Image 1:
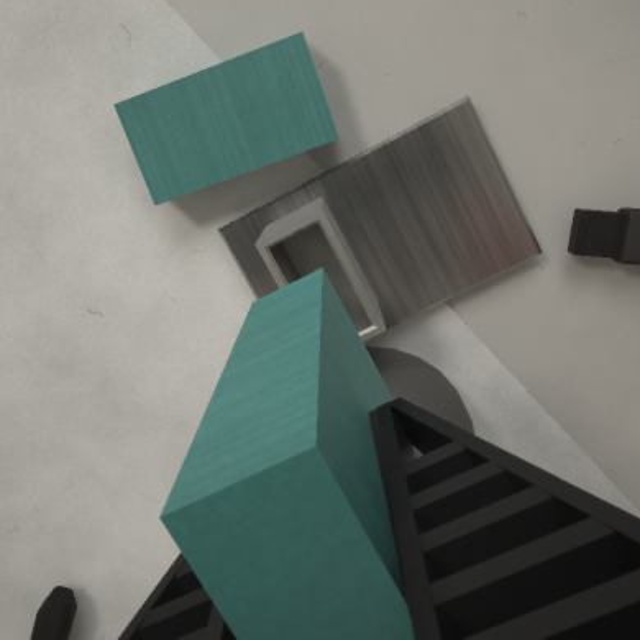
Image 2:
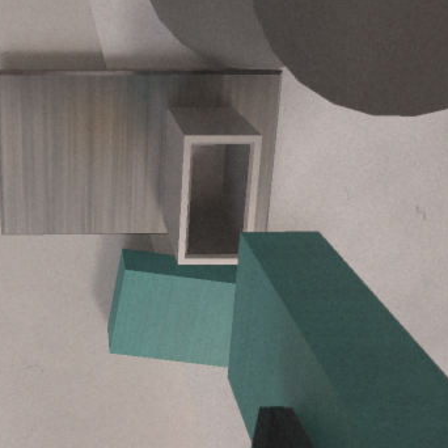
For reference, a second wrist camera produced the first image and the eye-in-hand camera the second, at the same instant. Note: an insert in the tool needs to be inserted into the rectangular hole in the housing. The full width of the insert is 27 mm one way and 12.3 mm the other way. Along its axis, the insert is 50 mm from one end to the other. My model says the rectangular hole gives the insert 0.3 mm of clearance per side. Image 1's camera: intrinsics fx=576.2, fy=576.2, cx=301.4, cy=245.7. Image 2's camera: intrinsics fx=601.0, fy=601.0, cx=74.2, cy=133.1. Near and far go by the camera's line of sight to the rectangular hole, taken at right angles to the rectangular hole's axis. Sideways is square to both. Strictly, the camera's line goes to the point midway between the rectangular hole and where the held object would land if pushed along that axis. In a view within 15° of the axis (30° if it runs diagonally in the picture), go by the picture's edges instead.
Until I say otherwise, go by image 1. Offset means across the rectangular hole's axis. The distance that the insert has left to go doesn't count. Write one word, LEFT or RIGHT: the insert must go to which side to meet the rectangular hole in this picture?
LEFT
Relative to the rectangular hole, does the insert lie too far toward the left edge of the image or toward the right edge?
It lies too far toward the right edge.
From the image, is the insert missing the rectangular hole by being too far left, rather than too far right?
No
